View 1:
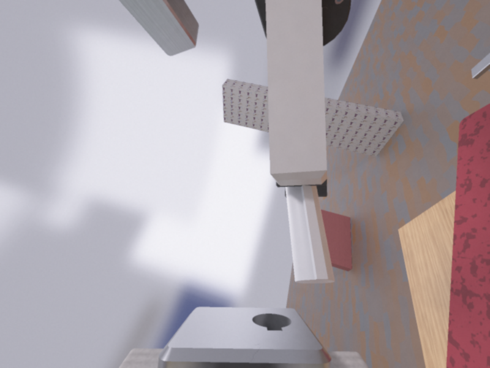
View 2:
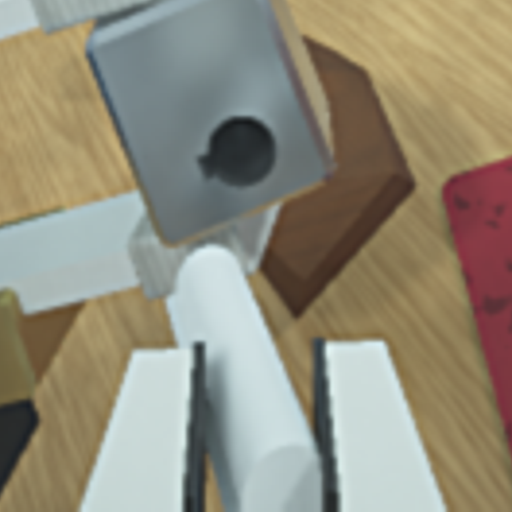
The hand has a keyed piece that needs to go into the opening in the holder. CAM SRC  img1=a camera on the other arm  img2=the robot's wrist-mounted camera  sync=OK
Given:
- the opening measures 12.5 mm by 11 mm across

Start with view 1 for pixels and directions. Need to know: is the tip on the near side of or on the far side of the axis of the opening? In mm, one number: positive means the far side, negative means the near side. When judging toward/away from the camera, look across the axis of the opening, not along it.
-7
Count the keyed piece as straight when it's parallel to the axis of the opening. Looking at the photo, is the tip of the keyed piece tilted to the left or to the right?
To the right.
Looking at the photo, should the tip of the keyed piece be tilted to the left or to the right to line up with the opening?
To the left.
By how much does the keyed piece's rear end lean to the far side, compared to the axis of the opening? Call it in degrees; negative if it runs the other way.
15
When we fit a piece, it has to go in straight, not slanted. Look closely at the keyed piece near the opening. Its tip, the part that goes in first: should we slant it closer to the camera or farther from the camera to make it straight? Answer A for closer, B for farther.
B
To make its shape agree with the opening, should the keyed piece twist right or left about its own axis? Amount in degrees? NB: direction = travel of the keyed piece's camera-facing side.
1 degree right
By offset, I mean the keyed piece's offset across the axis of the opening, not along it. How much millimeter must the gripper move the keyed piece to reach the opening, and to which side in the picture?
12 mm to the left
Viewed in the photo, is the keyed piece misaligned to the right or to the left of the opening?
Right
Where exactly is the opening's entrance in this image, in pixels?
(271, 320)
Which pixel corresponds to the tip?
(314, 281)
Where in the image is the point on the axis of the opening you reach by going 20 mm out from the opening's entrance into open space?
(269, 245)
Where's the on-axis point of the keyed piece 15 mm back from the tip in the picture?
(306, 225)
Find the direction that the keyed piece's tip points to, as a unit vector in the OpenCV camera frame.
[-0.02, 0.86, -0.52]
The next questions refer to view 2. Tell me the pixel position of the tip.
(208, 282)
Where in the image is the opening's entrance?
(242, 151)
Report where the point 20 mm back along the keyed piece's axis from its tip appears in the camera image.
(237, 362)
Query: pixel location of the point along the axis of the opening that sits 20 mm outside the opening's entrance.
(238, 224)
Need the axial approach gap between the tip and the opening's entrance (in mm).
12
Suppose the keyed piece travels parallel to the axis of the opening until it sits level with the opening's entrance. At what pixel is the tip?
(213, 236)
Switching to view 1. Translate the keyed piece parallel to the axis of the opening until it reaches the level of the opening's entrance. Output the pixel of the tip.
(318, 334)
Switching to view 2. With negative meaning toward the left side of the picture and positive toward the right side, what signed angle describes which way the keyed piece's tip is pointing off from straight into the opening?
-13°
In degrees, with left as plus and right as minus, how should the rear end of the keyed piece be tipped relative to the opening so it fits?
+13°
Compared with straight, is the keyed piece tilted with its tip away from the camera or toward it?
It's tilted with its tip away from the camera.
